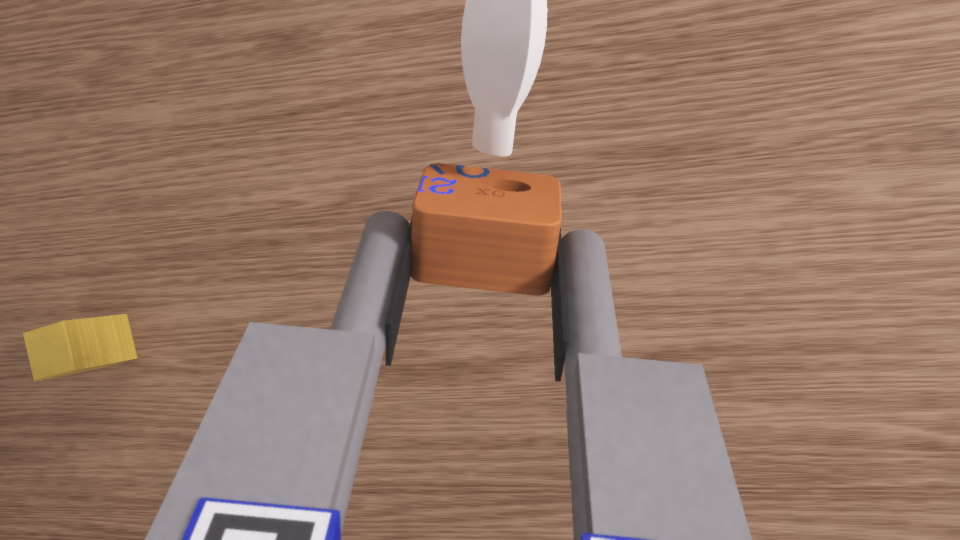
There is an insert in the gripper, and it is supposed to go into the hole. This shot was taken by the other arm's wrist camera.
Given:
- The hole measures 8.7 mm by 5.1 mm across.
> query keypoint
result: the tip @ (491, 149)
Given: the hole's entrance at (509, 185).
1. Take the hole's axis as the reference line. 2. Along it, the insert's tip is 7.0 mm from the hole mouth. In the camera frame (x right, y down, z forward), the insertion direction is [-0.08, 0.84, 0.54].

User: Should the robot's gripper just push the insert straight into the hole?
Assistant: Not yet. Roll the insert 23.1° counterclockwise, as seen from its back end. Shift the insert 4.3 mm right and 0.6 mm closer to the camera. Then slide it straight in.
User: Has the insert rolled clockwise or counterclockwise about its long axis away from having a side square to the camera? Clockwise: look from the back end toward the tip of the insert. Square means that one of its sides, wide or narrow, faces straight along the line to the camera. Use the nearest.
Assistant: clockwise
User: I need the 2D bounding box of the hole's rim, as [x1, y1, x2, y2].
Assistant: [488, 179, 531, 191]
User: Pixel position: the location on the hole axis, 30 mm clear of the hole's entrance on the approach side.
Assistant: (526, 34)
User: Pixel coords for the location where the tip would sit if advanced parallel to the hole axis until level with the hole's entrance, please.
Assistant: (488, 182)
